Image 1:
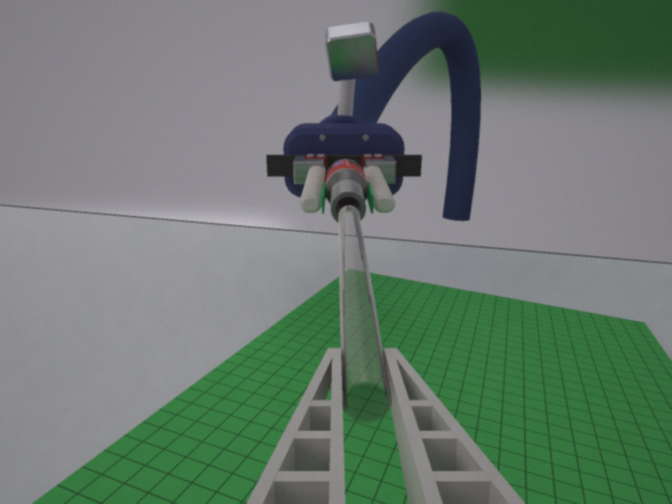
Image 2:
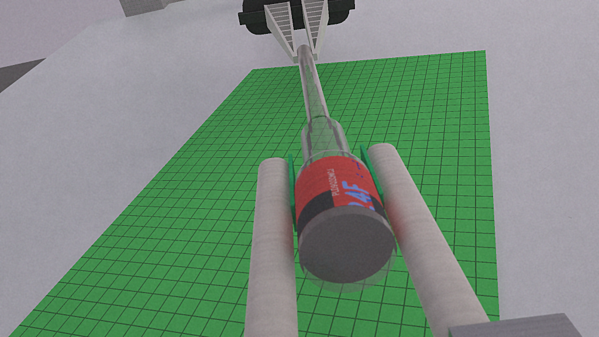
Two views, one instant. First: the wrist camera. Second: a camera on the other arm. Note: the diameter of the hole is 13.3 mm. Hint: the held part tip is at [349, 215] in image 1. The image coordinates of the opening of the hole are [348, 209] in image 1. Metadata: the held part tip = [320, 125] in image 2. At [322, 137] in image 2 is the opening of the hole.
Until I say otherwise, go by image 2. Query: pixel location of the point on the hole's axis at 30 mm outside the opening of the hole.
[317, 112]
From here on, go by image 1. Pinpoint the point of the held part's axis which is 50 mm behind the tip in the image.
[352, 250]
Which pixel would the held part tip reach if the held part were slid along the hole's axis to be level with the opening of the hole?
[348, 209]
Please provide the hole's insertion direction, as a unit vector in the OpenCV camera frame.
[0.00, -0.34, 0.94]
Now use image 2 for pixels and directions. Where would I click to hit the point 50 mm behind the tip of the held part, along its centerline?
[312, 91]
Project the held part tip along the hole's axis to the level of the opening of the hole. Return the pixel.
[322, 137]
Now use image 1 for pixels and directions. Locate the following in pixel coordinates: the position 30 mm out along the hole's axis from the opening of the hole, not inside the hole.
[350, 226]
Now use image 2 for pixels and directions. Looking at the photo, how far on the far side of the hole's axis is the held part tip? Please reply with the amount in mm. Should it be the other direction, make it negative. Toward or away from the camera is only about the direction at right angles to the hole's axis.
0.0
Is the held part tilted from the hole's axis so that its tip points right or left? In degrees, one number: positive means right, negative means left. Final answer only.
0.0
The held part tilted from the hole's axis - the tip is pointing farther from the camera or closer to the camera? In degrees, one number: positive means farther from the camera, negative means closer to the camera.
0.0
